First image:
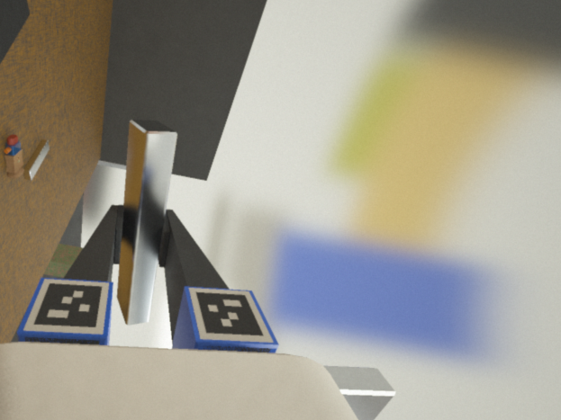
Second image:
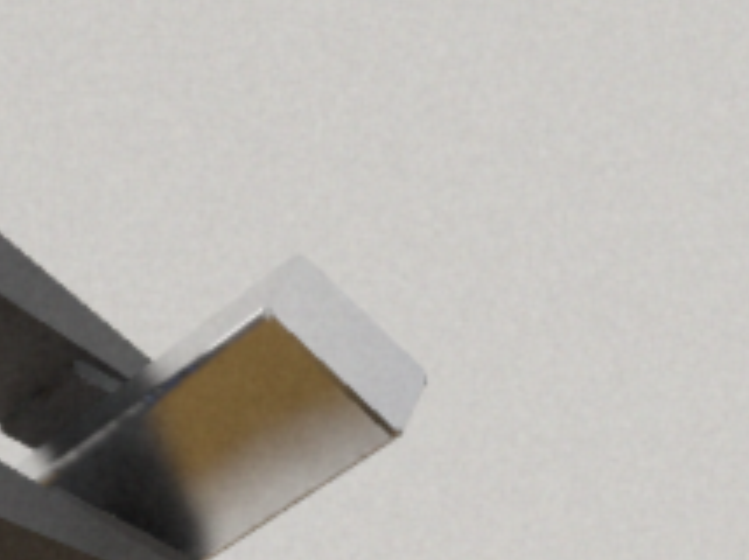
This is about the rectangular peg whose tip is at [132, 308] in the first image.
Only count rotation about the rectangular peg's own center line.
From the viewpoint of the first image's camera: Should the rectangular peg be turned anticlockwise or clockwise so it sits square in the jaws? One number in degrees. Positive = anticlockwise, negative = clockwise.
-16
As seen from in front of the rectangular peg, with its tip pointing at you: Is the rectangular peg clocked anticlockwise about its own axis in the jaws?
No
